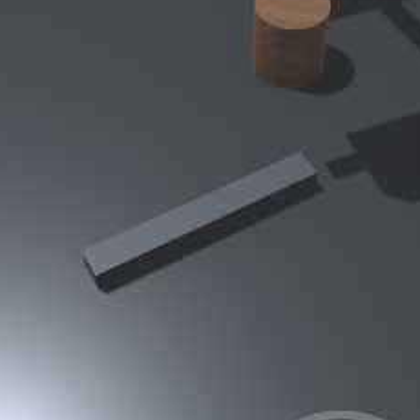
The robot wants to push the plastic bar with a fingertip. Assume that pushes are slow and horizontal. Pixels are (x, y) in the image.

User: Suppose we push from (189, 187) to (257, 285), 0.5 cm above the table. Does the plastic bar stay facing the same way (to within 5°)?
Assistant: No.
